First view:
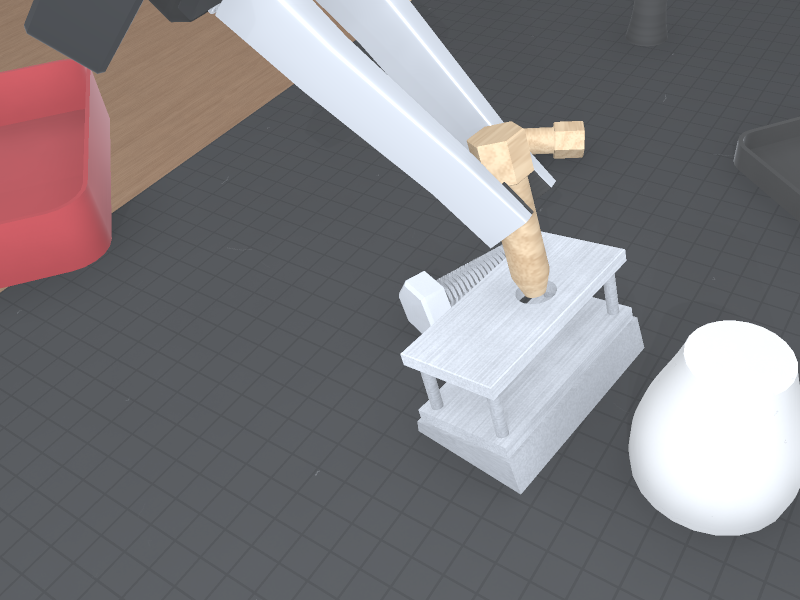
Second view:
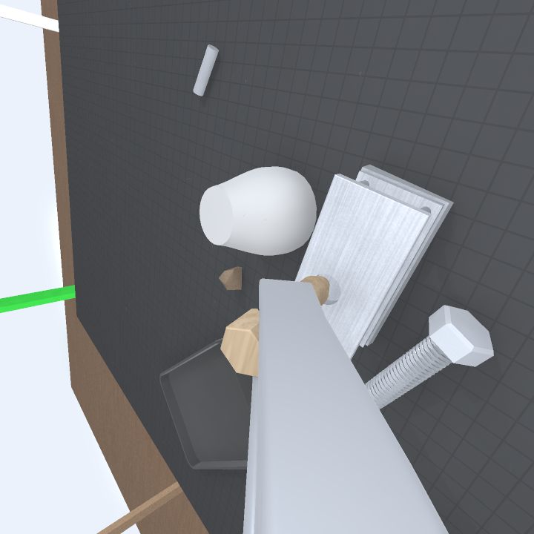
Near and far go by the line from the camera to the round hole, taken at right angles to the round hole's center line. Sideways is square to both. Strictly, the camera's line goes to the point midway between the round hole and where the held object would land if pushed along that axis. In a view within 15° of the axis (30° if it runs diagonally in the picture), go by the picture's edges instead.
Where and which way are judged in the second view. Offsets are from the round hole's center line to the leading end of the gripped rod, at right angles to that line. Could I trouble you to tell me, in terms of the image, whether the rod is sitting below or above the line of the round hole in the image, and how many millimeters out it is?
Above, 3 mm
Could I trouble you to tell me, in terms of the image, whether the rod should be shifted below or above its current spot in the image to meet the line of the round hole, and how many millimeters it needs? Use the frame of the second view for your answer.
Below, 3 mm
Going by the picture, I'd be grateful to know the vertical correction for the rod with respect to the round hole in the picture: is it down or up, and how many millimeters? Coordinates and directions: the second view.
Down, 3 mm
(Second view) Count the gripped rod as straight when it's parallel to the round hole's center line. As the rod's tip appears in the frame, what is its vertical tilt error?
Tip tilted up
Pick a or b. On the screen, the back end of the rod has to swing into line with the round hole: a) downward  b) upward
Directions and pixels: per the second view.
b
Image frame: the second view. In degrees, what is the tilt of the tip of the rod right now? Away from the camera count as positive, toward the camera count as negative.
+2°
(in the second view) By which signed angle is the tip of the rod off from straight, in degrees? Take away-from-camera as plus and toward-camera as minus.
+2°
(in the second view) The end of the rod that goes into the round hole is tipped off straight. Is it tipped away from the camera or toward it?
away
